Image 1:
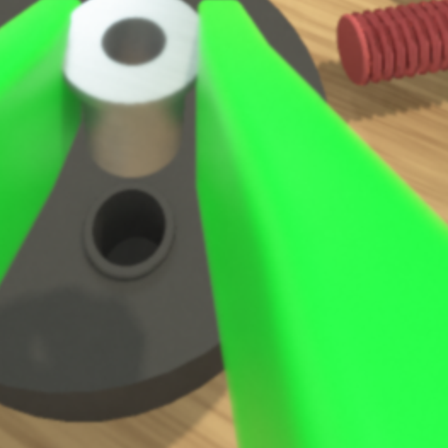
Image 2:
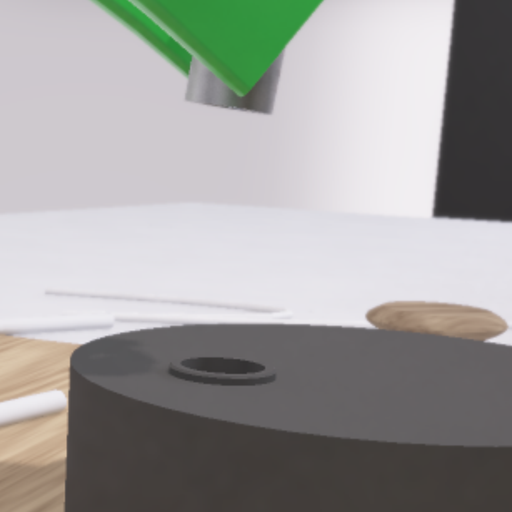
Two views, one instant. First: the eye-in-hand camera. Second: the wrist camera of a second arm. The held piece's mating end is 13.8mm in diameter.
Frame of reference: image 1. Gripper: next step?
Swing the held piece's top 3° left and 7° to the near side, pivoting on its bottom. Shift the held piece 2.5 mm left and 2.9 mm to the far side. Then push it straight in.
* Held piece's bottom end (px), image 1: [134, 132]
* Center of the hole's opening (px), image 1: [129, 226]
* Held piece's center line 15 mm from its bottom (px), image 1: [134, 61]
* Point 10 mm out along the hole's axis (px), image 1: [126, 204]
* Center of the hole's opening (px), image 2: [222, 365]
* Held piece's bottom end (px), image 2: [228, 107]
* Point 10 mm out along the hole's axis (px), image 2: [226, 305]
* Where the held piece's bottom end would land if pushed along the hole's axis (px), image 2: [211, 368]
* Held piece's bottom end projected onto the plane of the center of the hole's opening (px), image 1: [144, 239]

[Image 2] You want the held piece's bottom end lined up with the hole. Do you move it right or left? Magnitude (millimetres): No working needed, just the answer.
Right, 1.8 mm

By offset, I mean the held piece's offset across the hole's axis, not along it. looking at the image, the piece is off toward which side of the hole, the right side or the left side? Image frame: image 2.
the left side

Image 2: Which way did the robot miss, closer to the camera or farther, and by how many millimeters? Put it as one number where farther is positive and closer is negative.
-3.3 mm

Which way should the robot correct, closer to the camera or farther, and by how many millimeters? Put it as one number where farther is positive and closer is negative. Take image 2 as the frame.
+3.3 mm
